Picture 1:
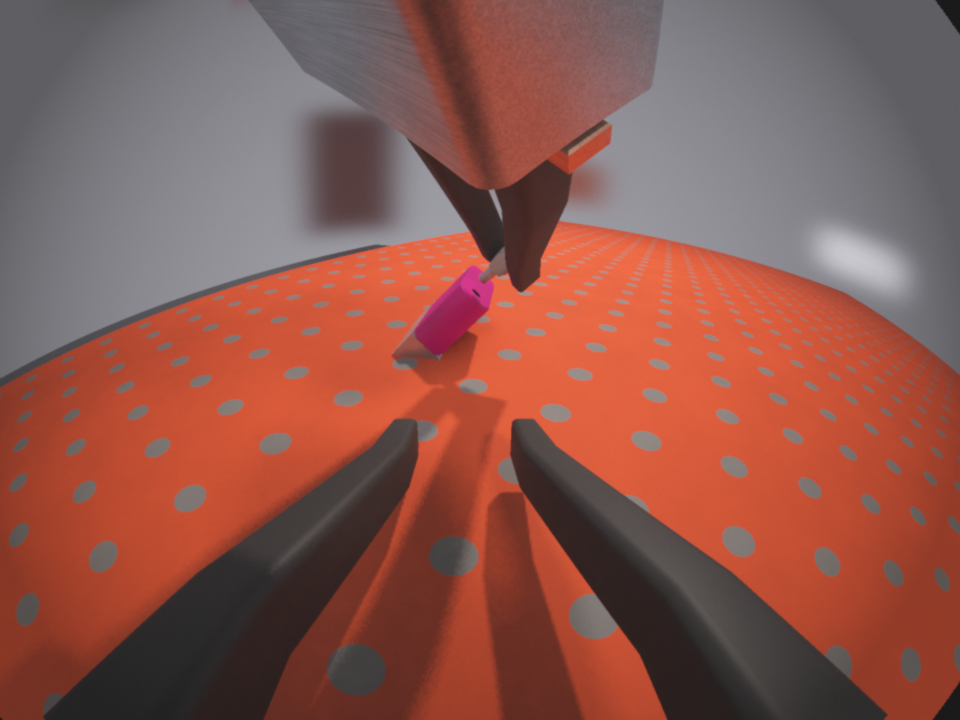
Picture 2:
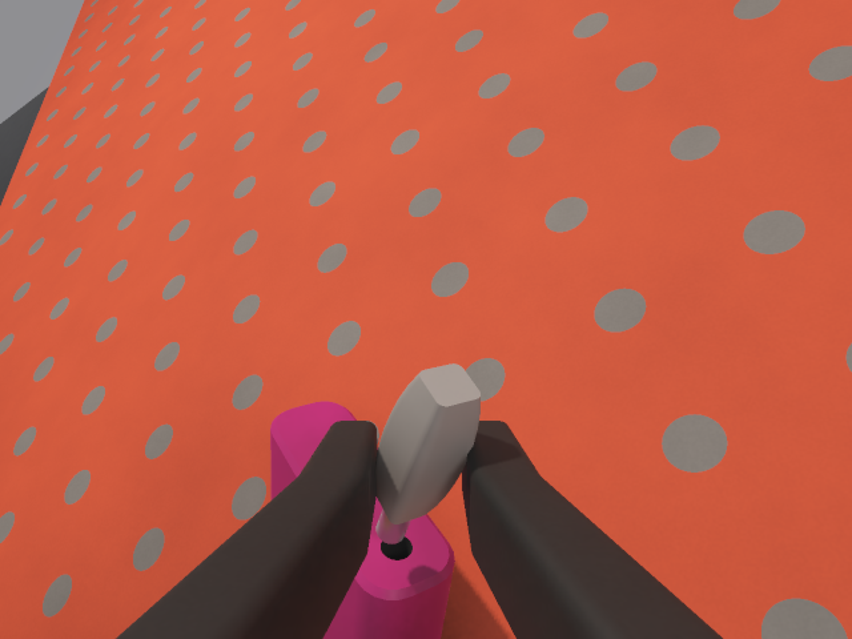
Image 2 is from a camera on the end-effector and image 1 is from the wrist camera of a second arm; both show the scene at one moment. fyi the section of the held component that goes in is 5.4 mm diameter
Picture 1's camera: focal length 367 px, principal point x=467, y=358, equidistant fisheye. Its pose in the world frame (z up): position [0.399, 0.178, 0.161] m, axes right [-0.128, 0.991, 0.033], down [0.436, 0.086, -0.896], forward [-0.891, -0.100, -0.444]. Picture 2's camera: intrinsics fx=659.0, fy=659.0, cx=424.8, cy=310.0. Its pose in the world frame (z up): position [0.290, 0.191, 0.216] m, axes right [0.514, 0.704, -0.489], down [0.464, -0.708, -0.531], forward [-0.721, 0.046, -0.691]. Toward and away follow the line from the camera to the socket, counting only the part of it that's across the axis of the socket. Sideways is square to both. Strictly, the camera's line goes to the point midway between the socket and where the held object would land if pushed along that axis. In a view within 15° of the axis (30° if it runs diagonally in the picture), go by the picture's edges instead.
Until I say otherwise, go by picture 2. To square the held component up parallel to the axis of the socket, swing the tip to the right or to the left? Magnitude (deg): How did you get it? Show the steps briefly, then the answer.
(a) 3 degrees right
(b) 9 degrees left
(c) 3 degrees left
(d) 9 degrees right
Tip at x=390, y=531
30 mm back along its center line: x=433, y=424
If it were straight, that would be at x=405, y=397
The difference has a component of 31.2 px to the right
At about 6.43 px/mm, that's 31.2 / 6.43 = 4.9 mm
Its back end leans asin(4.9 / 30) = 9° that way, so its tip points to the left
Answer: d

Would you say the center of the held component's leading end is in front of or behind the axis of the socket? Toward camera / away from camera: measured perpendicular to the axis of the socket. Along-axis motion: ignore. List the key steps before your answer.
Picture 2: tip at x=390, y=531, socket at x=396, y=547
Picture 1: tip at x=482, y=280, socket at x=476, y=293
Let g be the gap along the axis, d the offset away from picture 2's camera, and s the offset to the right in picture 2
s ≈ -1.5 mm
In picture 2 it looks 2.6 mm out along the axis: 0.66 g + 0.75 d + 0.01 s = 2.6
In picture 1 it looks 6.7 mm out along the axis: 0.96 g + 0.24 d - 0.12 s = 6.7
Solving: g = 7.6 mm, d = -3.2 mm
Answer: in front

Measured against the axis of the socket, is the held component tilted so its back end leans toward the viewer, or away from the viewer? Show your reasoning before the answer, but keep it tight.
Tip at x=390, y=531
30 mm back along its center line: x=433, y=424
If it were straight, that would be at x=405, y=397
The difference has a component of 19.0 px toward the viewer
At about 3.97 px/mm, that's 19.0 / 3.97 = 4.8 mm
Its back end leans asin(4.8 / 30) = 9° that way, so its tip points away from the viewer
Answer: toward
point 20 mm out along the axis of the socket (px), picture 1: x=504, y=266
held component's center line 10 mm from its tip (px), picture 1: x=496, y=268
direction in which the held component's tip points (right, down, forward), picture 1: [-0.67, 0.47, 0.58]
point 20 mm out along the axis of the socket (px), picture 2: x=406, y=468
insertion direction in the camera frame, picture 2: [-0.10, 0.87, 0.48]
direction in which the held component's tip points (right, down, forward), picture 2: [-0.25, 0.75, 0.61]
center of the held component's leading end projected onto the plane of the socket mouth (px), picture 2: x=387, y=559
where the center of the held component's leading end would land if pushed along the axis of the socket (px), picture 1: x=471, y=290

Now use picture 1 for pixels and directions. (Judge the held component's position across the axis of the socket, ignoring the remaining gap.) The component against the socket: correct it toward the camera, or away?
away
